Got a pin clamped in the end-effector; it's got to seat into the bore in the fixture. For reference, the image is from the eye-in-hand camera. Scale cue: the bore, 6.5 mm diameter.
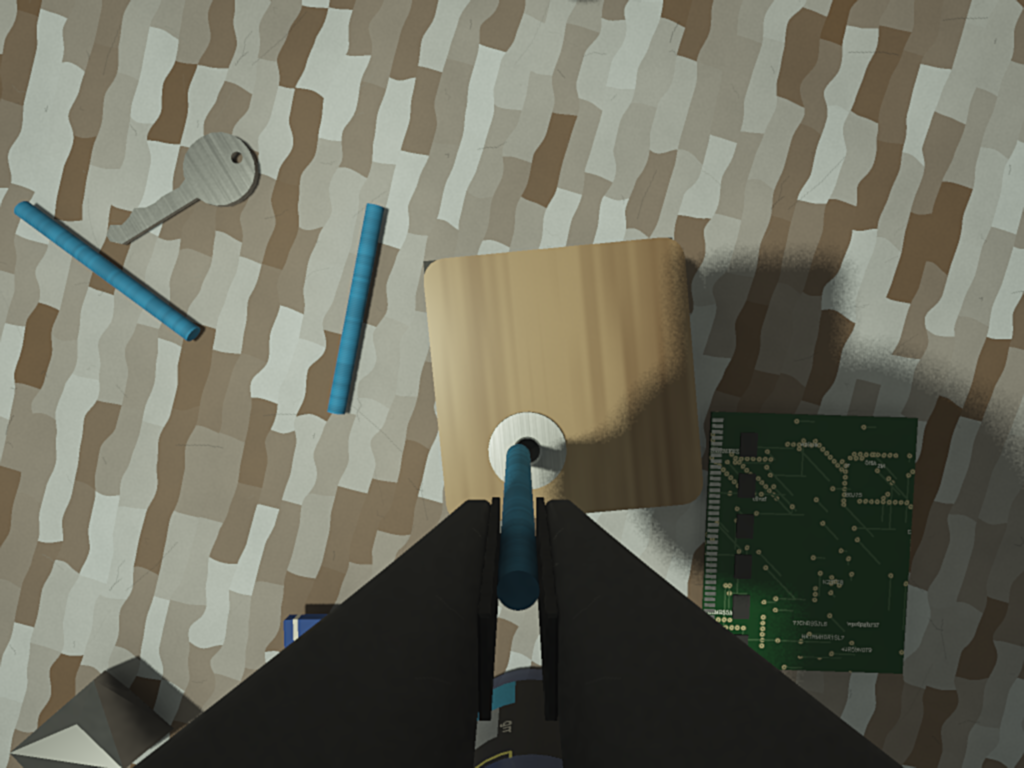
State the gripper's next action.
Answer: Tilt the pin's back end 5° toward the top of the picture, pivoting on its tip. Shift the pin 0.24 cm to the right and 0.05 cm toward the top of the picture. Then slide it straight in.
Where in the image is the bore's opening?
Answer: (527, 451)
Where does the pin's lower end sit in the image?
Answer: (518, 455)
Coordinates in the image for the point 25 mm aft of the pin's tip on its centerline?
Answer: (518, 487)
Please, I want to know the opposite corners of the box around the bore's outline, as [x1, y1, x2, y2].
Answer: [514, 438, 540, 463]
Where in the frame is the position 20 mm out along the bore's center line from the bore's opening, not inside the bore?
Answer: (527, 466)
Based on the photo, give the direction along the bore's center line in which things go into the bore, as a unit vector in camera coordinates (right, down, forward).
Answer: [0.01, -0.05, 1.00]
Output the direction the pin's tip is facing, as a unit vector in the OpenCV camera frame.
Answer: [0.00, -0.14, 0.99]
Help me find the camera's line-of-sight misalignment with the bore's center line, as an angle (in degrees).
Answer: 10
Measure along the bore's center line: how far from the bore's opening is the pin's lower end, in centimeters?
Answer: Hard to tell when looking along the axis: about 0.00 to 1.40 cm. A look from the side would help.
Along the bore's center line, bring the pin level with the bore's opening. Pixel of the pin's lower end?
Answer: (518, 453)
